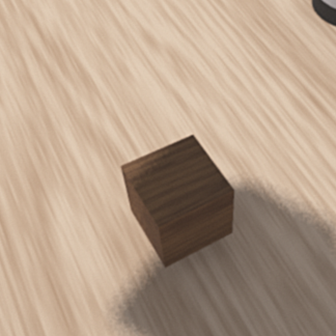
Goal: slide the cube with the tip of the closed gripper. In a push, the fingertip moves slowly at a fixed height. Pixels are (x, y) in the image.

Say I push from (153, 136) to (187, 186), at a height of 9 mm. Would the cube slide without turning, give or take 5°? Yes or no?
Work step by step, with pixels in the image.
In the image, it goes mostly down.
The center of mass is at (179, 201). Projected to the push's height, it's at (180, 212).
The push's line passes right of the center of mass.
Pushing down, right of the center of mass, turns it clockwise.
Answer: No
